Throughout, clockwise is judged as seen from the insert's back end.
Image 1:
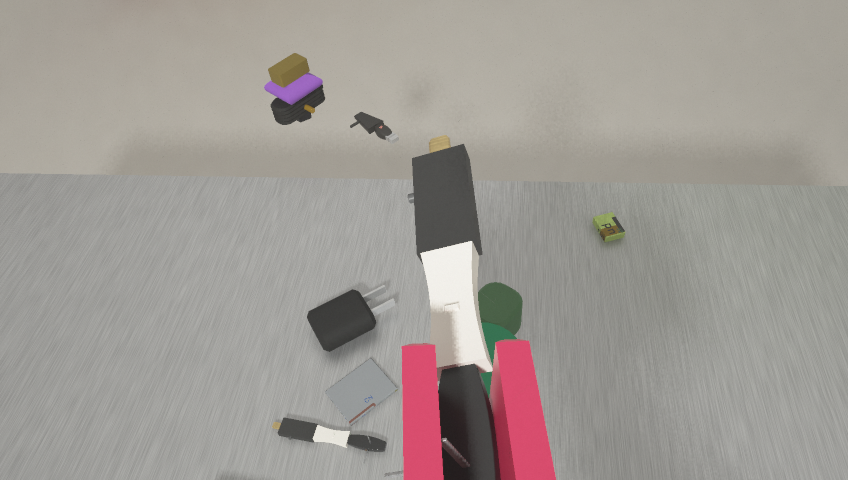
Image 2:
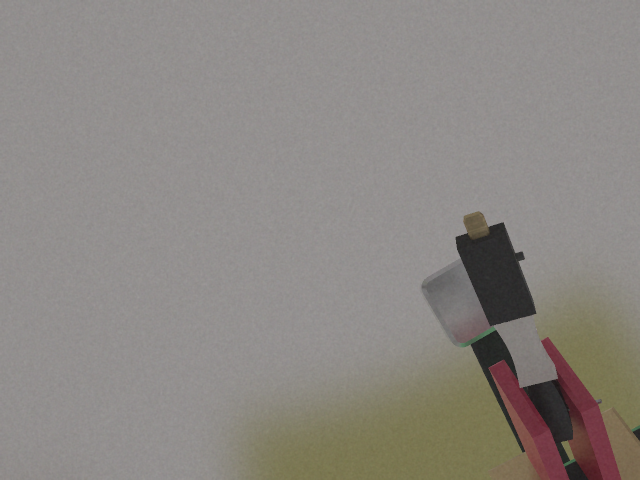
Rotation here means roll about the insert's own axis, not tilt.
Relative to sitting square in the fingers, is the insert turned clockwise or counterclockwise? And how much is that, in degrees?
counterclockwise, 17.6 deg
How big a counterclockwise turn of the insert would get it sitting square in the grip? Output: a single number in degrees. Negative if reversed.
-17.6
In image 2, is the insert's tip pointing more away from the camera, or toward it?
toward
